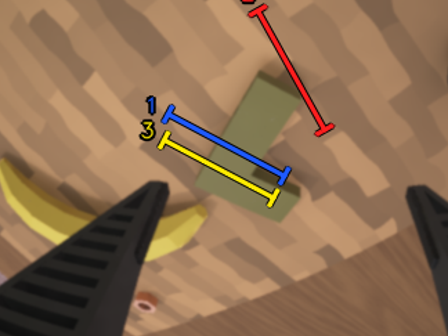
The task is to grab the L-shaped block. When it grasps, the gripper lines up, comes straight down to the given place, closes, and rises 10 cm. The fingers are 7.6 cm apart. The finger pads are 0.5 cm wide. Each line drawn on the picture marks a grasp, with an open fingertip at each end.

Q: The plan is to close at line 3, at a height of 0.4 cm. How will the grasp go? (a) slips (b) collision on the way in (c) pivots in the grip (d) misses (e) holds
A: b
